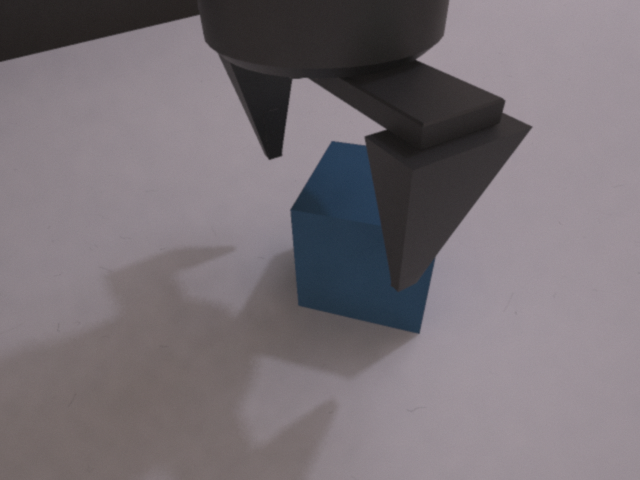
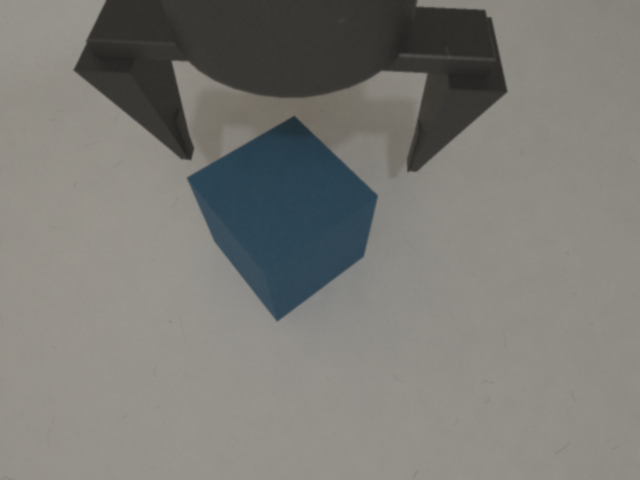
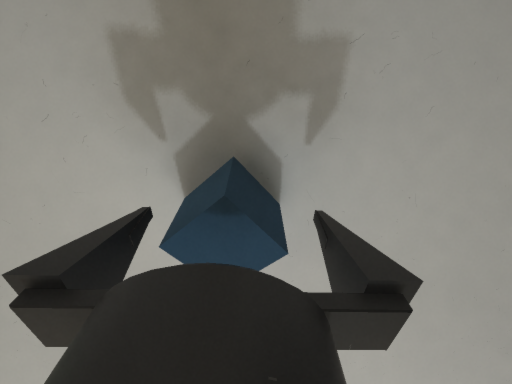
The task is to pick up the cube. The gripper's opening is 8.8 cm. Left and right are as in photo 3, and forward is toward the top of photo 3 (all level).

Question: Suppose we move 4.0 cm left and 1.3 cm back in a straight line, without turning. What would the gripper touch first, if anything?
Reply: The cube
